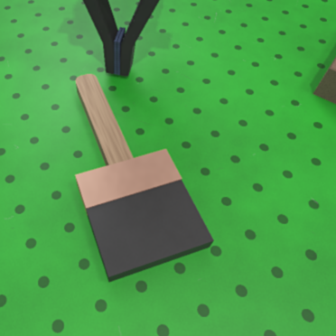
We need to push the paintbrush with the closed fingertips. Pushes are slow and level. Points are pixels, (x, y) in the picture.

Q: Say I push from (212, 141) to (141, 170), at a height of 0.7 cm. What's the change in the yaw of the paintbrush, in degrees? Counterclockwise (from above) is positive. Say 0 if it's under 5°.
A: 0
